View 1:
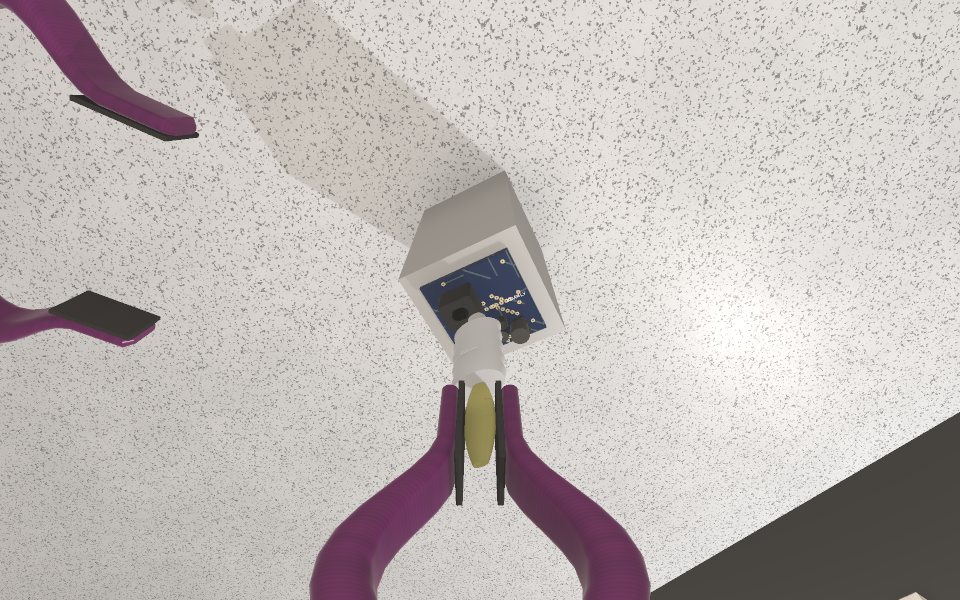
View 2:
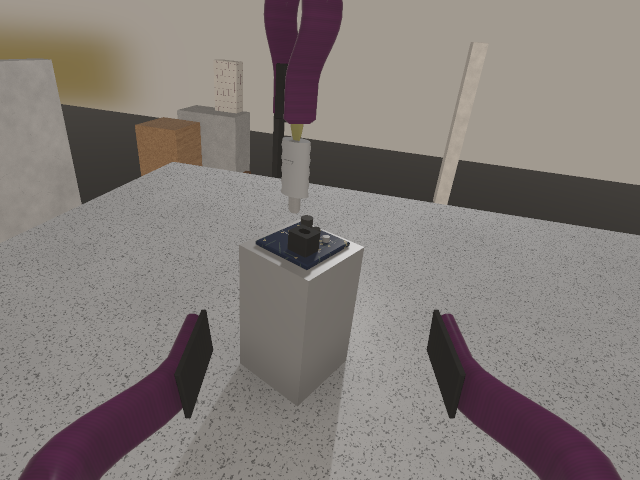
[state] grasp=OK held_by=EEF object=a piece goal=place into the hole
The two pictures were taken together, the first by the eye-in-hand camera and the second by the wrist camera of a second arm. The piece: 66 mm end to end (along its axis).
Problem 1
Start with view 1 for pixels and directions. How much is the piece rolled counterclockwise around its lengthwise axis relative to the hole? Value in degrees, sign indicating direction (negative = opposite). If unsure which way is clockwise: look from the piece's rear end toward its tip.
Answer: 1
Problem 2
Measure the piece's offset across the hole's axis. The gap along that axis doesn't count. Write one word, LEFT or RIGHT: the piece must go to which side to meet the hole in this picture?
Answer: LEFT
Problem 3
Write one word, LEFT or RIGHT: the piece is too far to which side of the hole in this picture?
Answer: RIGHT
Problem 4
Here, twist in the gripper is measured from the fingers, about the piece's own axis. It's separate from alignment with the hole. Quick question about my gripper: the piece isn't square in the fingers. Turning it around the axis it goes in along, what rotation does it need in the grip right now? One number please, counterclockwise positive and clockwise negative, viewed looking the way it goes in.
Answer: -28°
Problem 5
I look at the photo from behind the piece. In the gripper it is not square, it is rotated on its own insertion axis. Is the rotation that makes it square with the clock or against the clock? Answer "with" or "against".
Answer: with
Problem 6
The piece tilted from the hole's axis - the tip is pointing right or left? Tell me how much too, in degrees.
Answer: left, 1°
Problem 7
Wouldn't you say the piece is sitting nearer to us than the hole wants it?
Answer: Yes
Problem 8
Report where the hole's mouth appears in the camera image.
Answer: (460, 314)
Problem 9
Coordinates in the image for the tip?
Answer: (477, 317)
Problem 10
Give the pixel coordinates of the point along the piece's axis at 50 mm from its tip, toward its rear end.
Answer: (479, 415)
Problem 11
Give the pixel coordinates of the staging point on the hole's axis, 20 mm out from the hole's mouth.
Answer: (457, 344)
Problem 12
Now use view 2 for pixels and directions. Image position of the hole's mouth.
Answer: (304, 231)
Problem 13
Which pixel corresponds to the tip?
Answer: (294, 211)
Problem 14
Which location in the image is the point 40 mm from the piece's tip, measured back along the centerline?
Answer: (296, 136)
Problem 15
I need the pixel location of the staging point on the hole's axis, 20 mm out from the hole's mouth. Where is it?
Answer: (307, 196)
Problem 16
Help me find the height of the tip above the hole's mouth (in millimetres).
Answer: 9.0 mm
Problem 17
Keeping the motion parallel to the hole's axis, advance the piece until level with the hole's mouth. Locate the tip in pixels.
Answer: (293, 227)
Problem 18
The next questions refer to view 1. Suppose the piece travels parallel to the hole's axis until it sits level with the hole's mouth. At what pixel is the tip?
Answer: (477, 305)
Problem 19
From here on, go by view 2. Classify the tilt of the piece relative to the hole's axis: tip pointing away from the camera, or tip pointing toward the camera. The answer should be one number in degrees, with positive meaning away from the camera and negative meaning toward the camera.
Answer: -1
